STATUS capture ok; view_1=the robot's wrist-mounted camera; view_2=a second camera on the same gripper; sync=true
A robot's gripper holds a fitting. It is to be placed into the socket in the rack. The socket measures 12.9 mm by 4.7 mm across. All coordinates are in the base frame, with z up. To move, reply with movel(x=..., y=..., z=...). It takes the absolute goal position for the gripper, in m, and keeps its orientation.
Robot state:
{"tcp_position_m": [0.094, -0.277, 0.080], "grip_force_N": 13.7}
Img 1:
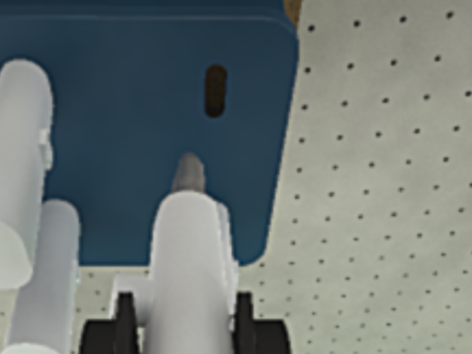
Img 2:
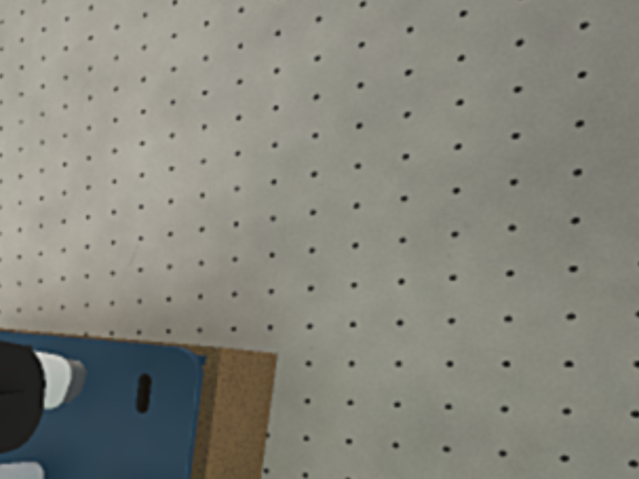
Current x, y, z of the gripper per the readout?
[0.094, -0.277, 0.080]
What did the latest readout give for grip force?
13.7 N
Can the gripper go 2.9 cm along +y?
movel(x=0.094, y=-0.248, z=0.080)
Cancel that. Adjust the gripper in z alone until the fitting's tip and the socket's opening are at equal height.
movel(x=0.094, y=-0.277, z=0.052)
